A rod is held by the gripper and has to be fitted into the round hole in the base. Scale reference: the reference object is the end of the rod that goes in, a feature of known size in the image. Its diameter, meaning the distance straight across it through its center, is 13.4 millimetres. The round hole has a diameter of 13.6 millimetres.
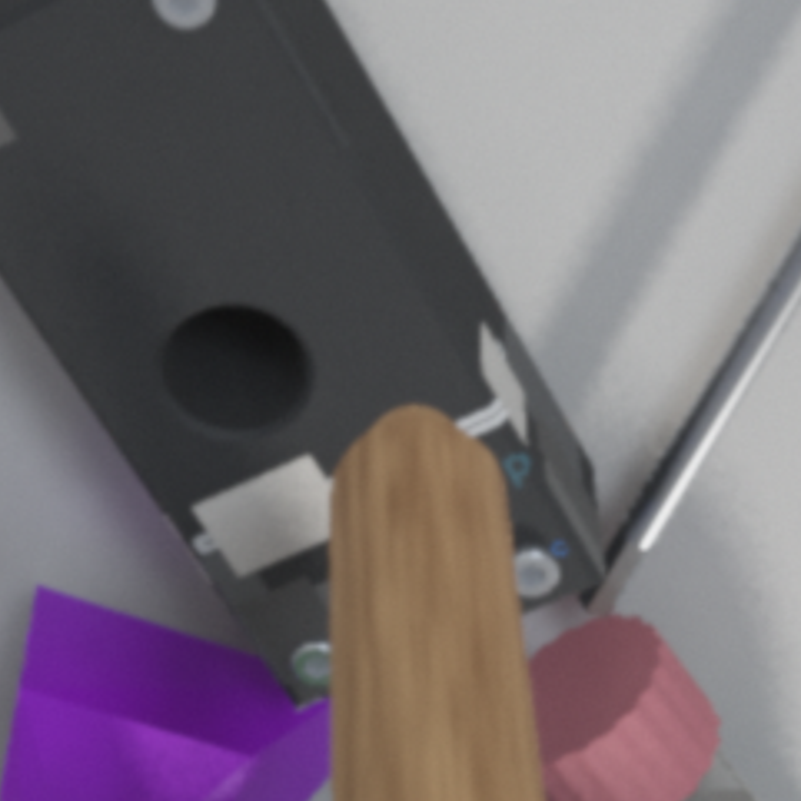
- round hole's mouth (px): (234, 372)
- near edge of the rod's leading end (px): (417, 406)
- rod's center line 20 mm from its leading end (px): (423, 582)
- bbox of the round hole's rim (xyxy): [161, 308, 306, 434]
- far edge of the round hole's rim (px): (230, 434)
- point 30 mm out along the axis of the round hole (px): (208, 554)
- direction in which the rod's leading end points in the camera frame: [-0.04, -0.48, 0.87]
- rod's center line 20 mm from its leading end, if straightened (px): (411, 590)
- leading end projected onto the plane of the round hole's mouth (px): (416, 254)

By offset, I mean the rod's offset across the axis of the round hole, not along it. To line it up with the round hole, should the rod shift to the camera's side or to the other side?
the other side

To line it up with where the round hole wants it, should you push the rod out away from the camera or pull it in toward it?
Push out

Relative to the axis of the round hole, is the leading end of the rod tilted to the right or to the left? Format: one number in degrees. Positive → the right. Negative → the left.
-2.2
